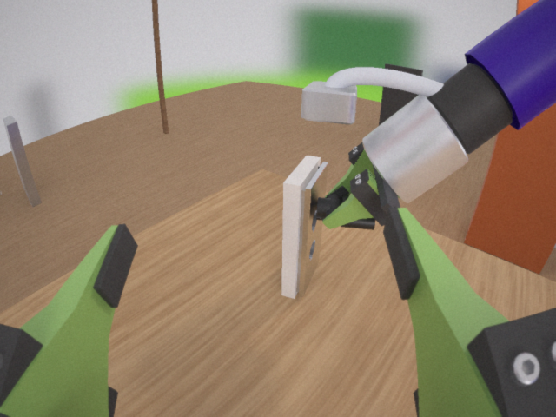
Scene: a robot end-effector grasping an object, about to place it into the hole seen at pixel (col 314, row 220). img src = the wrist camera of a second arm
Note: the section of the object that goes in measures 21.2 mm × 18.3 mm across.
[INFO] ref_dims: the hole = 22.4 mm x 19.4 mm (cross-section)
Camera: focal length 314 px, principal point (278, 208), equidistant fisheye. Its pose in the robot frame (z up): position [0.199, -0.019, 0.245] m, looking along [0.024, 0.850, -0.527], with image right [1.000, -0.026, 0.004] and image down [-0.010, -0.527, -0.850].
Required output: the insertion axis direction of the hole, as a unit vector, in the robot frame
[-0.92, 0.39, 0.00]

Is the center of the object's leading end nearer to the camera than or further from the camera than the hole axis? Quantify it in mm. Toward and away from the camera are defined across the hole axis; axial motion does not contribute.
Can't tell exactly from this view: somewhere between 26.0 mm nearer and 6.0 mm nearer. A closer look or another angle would help.

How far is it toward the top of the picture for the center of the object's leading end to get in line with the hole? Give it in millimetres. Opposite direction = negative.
-11.6

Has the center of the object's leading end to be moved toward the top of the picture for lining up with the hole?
No

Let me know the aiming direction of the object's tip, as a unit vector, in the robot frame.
[-0.98, 0.20, 0.00]

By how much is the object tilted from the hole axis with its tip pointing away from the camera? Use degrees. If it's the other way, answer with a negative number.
-10

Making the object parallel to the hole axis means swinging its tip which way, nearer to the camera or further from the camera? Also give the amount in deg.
Further, 10°

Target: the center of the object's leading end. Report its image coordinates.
(317, 207)

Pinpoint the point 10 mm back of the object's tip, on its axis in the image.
(328, 208)

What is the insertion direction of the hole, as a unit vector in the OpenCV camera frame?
[-0.93, -0.20, 0.31]

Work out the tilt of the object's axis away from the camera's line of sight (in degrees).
89°

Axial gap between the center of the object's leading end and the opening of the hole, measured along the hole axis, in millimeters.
1.9 mm

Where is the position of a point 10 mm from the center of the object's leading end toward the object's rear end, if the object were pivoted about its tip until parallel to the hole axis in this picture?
(328, 209)

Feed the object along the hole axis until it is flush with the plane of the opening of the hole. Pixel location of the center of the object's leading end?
(315, 207)
